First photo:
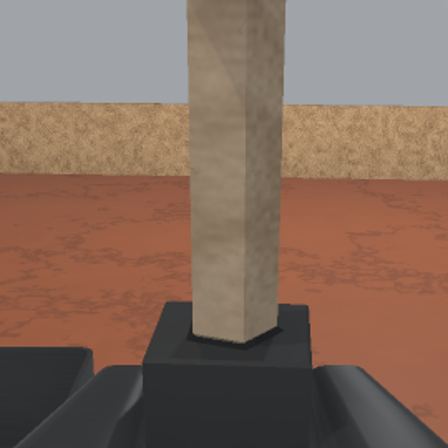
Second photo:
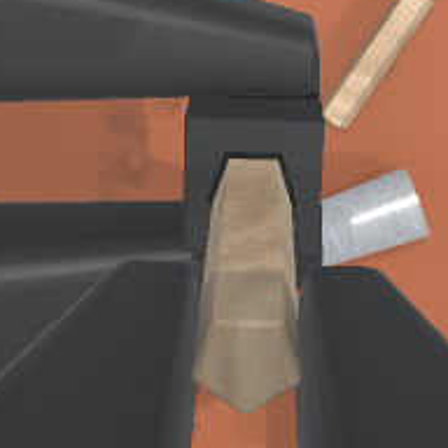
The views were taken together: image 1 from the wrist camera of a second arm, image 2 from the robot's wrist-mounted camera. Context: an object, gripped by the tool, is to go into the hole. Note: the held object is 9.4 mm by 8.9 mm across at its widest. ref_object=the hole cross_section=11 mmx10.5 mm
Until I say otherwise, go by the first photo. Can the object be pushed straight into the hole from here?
Yes. It's lined up and straight, so guide it straight in.
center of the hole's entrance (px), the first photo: x=232, y=329
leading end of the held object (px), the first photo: x=232, y=327
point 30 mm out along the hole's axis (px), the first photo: x=232, y=39
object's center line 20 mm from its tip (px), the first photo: x=232, y=143
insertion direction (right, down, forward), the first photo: [0.00, 0.92, 0.39]
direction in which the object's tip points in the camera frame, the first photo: [0.00, 0.92, 0.39]
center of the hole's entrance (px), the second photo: x=252, y=189
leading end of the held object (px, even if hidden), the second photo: x=252, y=190
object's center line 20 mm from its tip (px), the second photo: x=250, y=254
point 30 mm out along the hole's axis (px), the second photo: x=249, y=294
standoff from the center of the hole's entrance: 0.02 cm
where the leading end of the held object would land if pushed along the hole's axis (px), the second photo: x=252, y=189
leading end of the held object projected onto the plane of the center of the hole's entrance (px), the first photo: x=232, y=329
